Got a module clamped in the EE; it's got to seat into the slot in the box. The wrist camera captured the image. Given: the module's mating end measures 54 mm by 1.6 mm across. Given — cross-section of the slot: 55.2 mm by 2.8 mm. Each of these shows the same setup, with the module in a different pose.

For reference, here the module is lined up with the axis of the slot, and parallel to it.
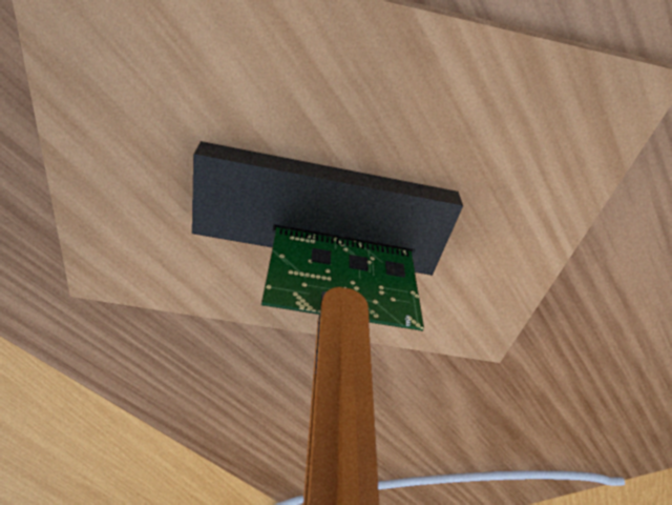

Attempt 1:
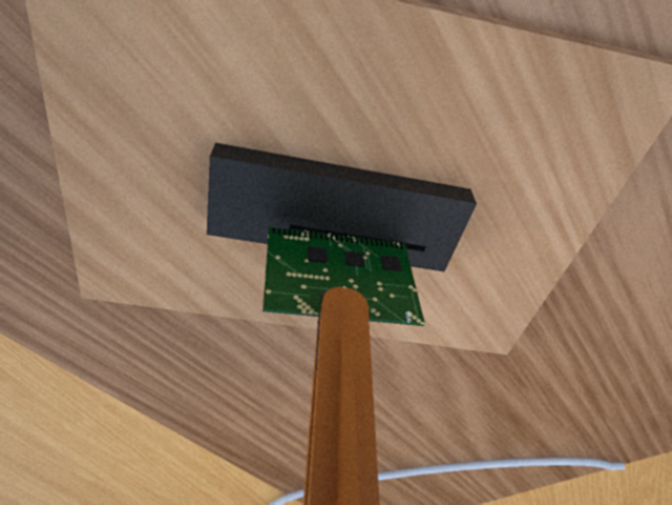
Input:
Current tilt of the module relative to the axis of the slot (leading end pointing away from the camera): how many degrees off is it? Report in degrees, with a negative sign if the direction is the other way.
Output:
-3
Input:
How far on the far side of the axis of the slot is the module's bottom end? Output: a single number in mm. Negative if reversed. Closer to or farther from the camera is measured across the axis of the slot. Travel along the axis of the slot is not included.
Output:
-3
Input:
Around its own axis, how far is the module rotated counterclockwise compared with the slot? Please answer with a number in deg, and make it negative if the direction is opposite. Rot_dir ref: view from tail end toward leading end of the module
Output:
0
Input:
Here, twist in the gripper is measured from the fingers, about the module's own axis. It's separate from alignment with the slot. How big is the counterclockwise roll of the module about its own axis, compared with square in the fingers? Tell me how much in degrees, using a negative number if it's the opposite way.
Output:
0
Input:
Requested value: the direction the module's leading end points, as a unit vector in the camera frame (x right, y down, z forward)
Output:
[-0.06, -0.67, 0.74]

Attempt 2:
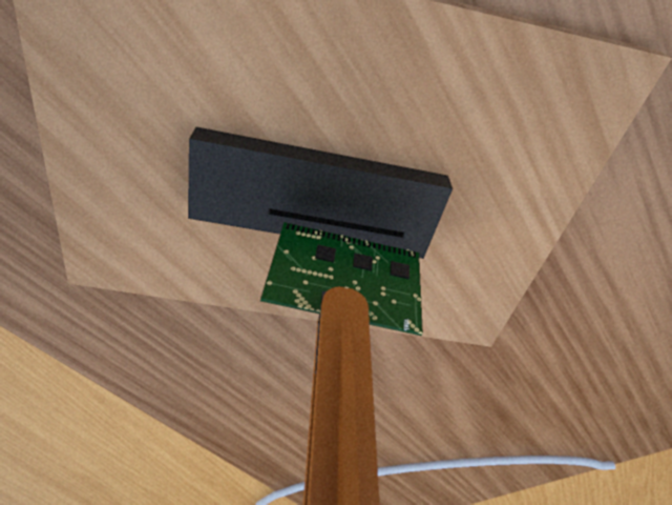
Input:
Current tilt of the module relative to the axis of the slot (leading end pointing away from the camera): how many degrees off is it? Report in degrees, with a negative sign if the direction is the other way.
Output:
-2
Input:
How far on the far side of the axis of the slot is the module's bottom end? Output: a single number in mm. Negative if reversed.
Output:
1
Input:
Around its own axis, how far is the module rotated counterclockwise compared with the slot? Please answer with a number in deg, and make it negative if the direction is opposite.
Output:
0
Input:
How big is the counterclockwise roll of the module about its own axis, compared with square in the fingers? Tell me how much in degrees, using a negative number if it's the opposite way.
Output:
0
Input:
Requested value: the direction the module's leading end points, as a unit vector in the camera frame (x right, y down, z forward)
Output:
[0.10, -0.65, 0.75]

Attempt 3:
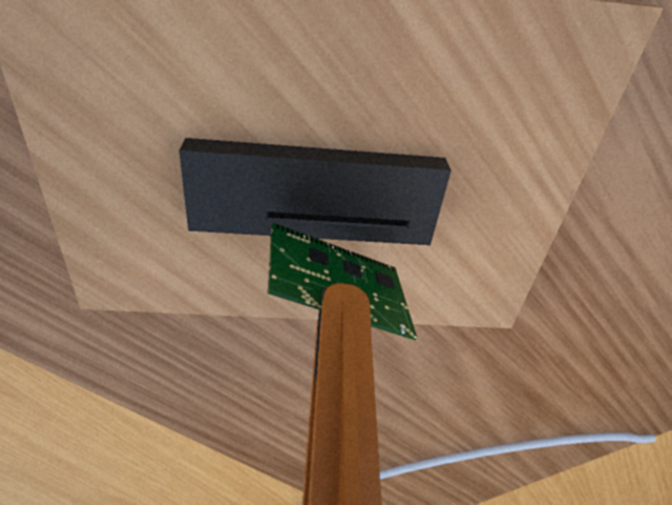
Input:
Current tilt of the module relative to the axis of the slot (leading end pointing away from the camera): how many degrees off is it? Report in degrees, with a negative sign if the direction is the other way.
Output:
4
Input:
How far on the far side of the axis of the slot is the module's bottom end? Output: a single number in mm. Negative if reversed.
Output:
8
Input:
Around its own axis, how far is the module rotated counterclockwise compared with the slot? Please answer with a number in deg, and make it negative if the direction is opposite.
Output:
-21
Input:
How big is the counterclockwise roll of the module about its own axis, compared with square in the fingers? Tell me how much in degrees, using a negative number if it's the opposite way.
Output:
-15
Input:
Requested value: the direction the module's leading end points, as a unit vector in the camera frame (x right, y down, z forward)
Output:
[-0.08, -0.56, 0.82]

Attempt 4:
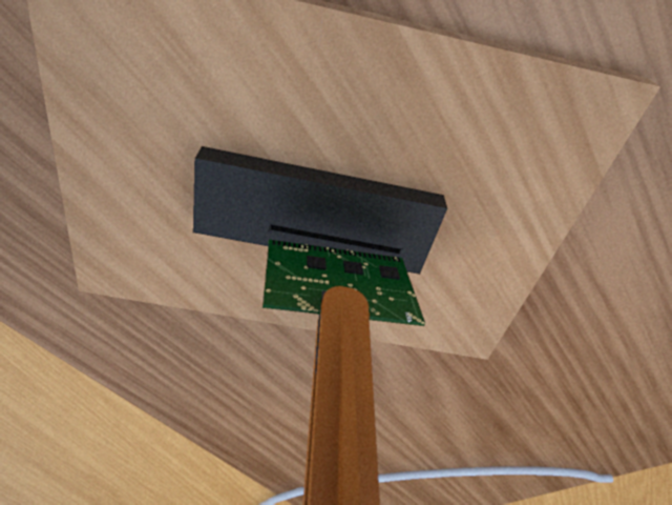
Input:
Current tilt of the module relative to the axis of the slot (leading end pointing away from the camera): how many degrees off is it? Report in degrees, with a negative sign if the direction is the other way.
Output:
7
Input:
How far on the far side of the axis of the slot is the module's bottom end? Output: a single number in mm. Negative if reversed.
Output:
-3
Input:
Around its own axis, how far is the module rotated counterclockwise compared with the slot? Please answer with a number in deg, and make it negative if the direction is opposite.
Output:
0
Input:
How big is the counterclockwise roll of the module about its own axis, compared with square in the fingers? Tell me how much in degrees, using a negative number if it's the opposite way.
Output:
0
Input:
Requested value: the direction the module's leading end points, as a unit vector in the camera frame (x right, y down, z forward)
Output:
[-0.07, -0.52, 0.85]

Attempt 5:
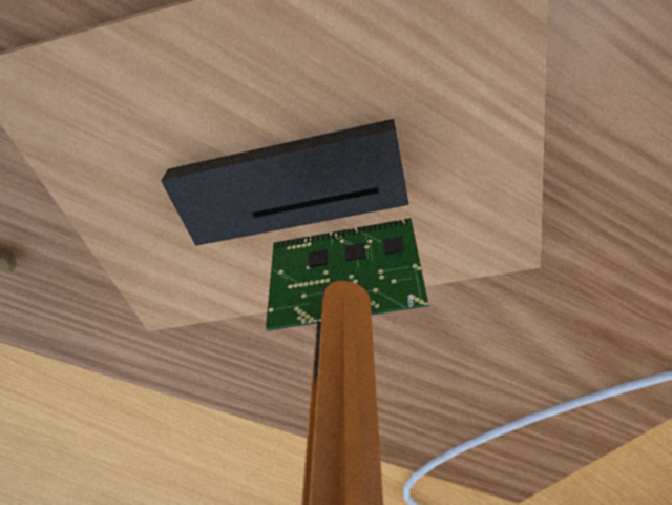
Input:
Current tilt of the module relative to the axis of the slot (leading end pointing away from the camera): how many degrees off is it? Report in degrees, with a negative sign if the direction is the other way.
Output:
-7
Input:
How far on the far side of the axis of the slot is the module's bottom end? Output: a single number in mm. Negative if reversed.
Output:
-3
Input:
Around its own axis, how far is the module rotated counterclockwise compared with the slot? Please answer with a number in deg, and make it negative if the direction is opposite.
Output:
-1
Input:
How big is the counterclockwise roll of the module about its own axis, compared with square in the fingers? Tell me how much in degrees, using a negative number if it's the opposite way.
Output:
24
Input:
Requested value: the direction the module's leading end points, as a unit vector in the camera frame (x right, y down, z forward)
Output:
[-0.03, -0.72, 0.70]
